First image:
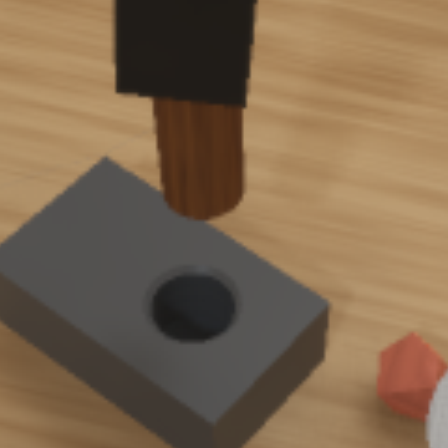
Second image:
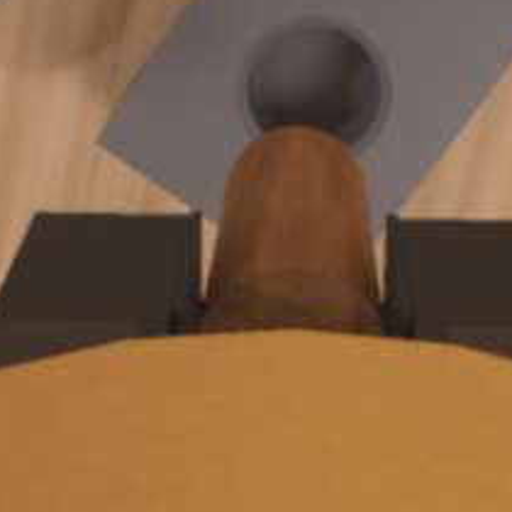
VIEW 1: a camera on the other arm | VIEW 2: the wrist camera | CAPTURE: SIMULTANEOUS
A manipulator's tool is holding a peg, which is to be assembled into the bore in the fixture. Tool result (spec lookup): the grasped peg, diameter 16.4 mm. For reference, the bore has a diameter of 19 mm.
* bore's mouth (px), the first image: (192, 303)
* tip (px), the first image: (203, 187)
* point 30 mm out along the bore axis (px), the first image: (189, 220)
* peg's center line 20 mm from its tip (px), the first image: (198, 119)
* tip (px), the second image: (296, 195)
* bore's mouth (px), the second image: (314, 94)
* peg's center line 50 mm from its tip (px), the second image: (292, 319)
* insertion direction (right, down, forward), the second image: [-0.02, -0.31, 0.95]
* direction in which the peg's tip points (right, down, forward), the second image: [-0.02, -0.28, 0.96]
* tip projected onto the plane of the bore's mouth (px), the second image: (297, 117)
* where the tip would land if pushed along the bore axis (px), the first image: (206, 312)
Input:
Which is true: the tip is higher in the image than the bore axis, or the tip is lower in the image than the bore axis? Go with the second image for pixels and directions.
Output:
lower
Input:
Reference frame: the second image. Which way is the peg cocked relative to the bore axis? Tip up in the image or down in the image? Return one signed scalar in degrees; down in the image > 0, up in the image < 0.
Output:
2
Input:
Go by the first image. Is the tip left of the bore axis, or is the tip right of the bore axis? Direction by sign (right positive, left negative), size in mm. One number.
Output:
3.1
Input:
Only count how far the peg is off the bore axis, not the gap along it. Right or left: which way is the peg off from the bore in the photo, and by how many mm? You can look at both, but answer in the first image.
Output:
Right, 3.1 mm
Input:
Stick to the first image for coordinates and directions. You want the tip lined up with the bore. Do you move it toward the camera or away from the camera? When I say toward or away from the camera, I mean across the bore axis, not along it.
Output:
away
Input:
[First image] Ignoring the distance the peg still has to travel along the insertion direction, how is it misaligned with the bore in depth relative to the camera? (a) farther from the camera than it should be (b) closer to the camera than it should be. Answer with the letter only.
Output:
b
